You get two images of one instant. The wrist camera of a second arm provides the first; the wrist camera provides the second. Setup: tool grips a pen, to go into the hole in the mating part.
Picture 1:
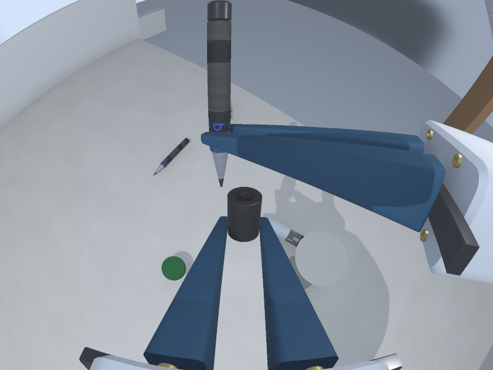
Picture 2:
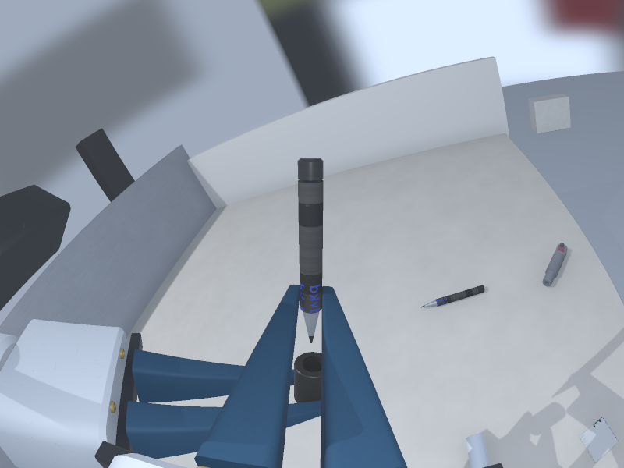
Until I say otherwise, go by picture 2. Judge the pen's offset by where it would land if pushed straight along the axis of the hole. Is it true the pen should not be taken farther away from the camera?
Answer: Yes

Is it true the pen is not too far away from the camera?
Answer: No

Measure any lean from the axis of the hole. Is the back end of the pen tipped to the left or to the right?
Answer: left

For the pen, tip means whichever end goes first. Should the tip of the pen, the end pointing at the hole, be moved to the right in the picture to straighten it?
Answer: No

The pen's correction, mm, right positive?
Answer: 2 mm

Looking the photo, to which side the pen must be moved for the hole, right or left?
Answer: Right
